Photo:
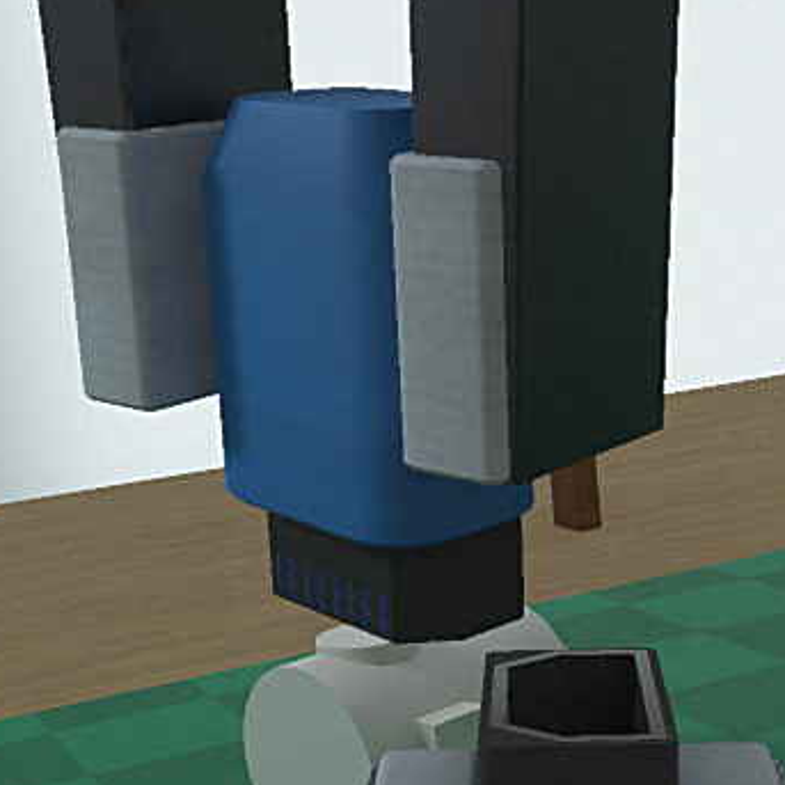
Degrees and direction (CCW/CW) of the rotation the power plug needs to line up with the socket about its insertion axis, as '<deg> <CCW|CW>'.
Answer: 44 CW
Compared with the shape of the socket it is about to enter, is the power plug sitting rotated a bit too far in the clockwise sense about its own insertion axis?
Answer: No
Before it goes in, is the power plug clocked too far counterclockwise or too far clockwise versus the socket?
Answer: counterclockwise
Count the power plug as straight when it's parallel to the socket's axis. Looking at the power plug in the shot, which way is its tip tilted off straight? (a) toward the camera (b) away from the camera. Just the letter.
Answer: b
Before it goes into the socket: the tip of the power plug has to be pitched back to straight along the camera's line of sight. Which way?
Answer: Toward the lens
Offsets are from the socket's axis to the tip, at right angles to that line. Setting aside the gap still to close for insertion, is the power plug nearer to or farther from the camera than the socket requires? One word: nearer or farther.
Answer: farther
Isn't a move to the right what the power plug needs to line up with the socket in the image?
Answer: Yes
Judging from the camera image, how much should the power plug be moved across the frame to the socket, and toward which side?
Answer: 15.5 mm toward the right
